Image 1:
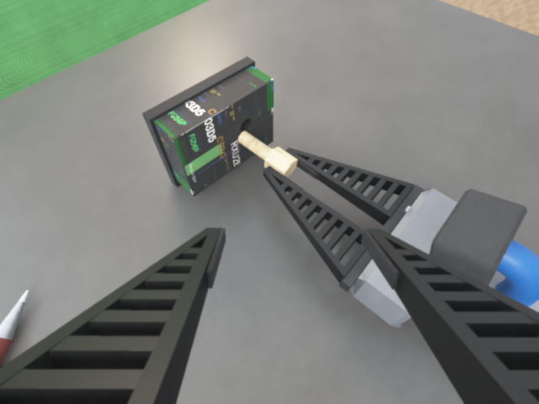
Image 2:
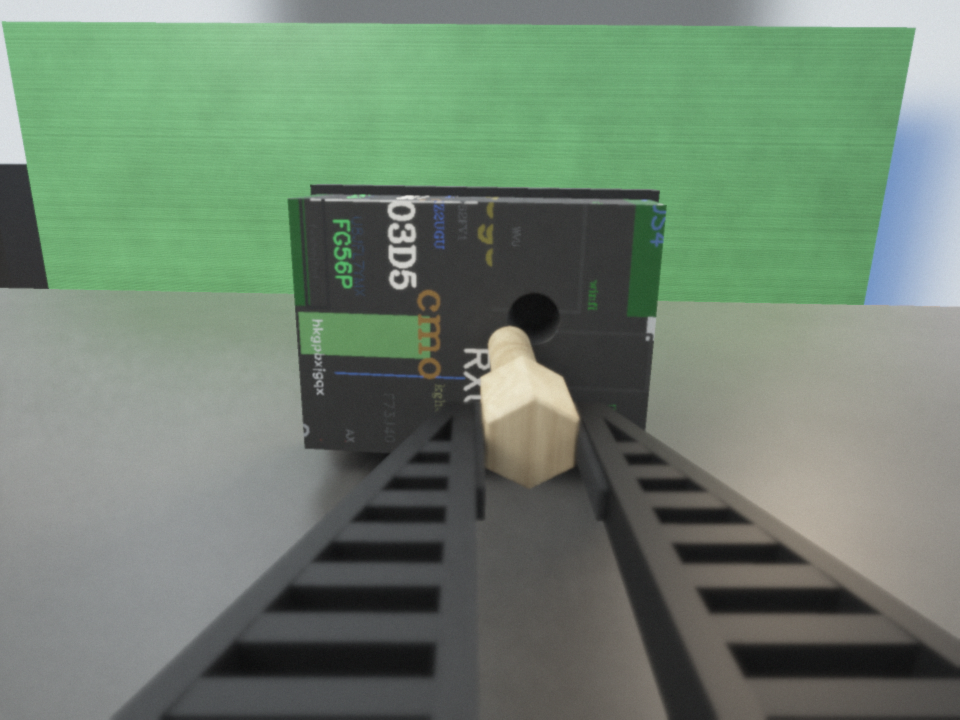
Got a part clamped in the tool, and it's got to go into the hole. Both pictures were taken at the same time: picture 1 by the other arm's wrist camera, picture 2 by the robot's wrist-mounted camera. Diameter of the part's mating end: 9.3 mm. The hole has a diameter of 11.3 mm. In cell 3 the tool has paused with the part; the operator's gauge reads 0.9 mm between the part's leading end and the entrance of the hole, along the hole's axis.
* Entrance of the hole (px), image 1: (246, 126)
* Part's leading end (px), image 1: (242, 136)
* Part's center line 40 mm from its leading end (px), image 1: (286, 167)
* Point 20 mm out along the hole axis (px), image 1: (265, 141)
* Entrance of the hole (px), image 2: (533, 318)
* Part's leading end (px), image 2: (509, 346)
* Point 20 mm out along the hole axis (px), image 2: (533, 343)
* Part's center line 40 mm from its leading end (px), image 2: (528, 433)
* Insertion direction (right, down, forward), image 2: [0.09, -0.28, 0.96]
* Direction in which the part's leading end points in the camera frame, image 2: [-0.03, -0.36, 0.93]
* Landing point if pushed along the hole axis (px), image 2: (509, 345)
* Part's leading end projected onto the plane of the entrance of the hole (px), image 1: (241, 136)
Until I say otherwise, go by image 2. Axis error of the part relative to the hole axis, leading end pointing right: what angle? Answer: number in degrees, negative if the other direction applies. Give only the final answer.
-7
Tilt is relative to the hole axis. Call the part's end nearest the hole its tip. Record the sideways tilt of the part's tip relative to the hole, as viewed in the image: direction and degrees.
Left, 7°
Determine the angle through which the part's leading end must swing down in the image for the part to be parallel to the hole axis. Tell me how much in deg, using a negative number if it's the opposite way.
+5
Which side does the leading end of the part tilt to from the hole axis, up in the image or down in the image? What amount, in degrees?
Up, 5°
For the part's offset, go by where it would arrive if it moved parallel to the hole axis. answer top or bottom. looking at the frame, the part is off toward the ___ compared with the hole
bottom
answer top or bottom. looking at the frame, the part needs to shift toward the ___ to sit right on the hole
top
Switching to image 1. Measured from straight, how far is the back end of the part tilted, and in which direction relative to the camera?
8°, away from the camera
